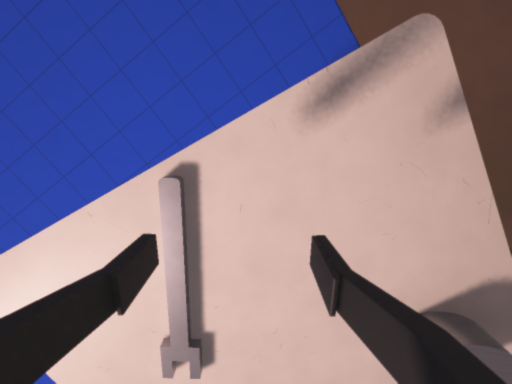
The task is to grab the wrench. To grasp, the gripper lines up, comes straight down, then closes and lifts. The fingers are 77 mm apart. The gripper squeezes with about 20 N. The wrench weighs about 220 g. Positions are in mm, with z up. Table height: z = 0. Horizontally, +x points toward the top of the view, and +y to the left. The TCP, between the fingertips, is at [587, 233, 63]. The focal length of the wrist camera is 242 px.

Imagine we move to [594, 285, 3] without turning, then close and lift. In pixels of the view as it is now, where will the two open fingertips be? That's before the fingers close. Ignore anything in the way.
[117, 199] and [222, 200]

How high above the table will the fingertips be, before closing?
3 mm

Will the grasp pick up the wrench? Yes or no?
Yes

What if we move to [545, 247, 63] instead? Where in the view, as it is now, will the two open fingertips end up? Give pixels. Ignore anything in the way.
[139, 316] and [279, 317]

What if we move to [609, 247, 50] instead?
[136, 199] and [280, 200]

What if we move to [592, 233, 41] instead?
[171, 222] and [302, 223]

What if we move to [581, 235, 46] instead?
[166, 242] and [298, 243]

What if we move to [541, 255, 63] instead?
[126, 322] and [265, 323]

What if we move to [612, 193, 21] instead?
[240, 180] and [359, 181]

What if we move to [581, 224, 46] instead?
[185, 242] and [318, 243]
